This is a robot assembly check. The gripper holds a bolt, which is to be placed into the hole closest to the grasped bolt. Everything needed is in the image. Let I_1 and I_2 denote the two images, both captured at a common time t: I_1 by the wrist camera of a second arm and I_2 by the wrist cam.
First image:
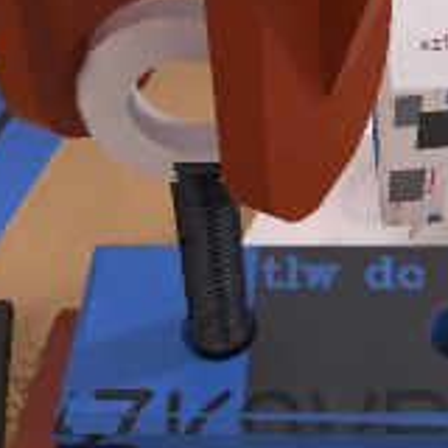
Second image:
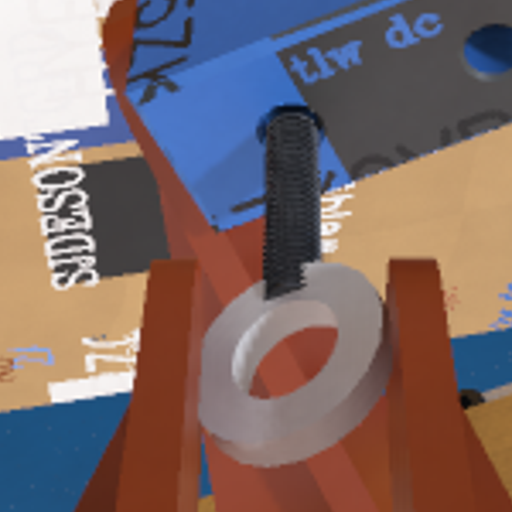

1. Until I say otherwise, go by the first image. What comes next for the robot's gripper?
It's lined up and straight, so push it straight in.
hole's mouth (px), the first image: (219, 328)
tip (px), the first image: (220, 328)
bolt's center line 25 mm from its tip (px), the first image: (188, 42)
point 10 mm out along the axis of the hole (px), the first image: (208, 227)
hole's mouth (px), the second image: (291, 131)
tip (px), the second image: (292, 132)
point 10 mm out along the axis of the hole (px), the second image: (291, 228)
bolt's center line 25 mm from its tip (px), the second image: (293, 412)
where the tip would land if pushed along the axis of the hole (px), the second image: (292, 131)
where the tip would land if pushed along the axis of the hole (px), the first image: (220, 329)
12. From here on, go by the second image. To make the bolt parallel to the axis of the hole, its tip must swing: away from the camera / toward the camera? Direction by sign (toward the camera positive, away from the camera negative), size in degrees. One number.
0
